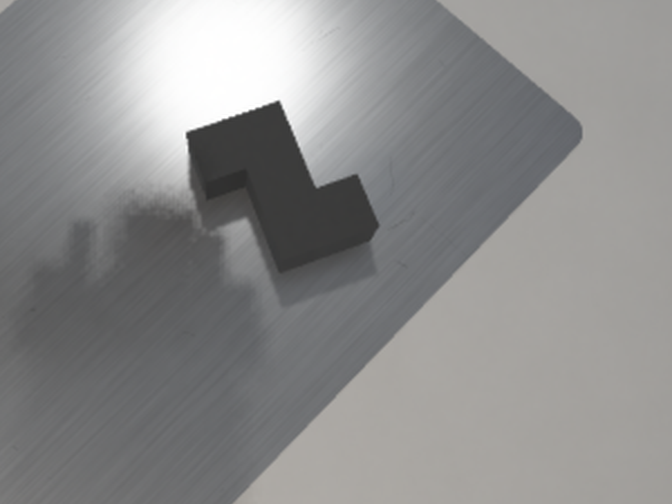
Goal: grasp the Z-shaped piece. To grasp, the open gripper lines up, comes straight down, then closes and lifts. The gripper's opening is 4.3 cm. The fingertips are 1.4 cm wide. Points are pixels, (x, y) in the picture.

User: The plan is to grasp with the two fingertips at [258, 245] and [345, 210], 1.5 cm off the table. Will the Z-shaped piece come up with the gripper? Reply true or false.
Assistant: false
